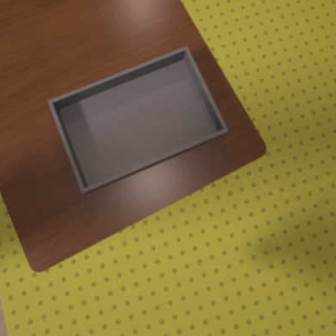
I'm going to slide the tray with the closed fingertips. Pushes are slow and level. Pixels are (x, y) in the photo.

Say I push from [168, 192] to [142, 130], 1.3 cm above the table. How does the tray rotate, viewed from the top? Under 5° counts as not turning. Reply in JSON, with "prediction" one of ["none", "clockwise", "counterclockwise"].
{"prediction": "none"}
